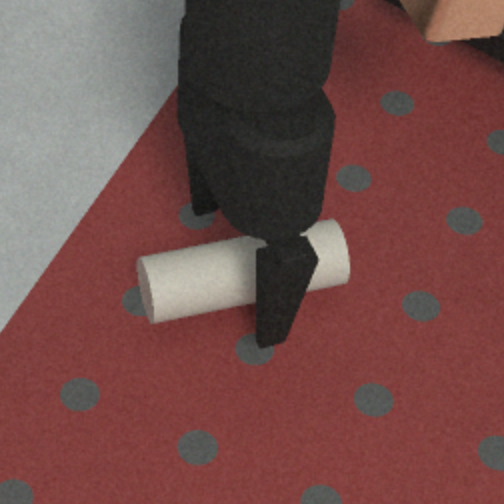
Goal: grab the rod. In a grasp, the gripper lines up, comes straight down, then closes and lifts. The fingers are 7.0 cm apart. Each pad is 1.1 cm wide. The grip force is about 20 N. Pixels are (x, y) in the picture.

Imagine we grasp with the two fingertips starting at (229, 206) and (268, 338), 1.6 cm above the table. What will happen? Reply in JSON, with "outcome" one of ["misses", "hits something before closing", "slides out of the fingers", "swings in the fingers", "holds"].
{"outcome": "holds"}
